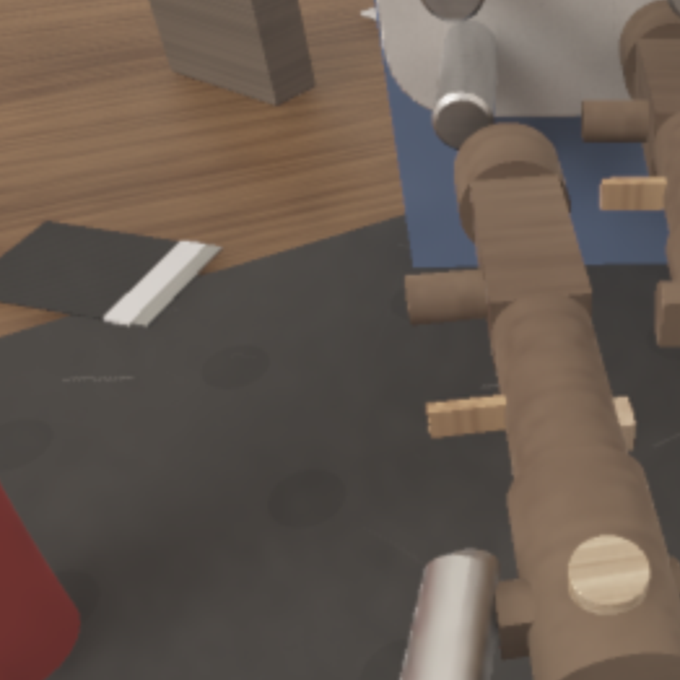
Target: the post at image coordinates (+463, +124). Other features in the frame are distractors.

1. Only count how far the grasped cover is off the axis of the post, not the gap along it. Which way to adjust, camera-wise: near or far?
Near.
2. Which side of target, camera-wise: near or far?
Far.
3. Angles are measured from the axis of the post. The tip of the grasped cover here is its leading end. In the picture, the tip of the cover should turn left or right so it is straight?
right
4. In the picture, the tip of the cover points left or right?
left
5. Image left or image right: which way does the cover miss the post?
Image right
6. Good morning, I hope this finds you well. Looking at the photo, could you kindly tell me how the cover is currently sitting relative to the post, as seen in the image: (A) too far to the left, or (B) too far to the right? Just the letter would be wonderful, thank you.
B
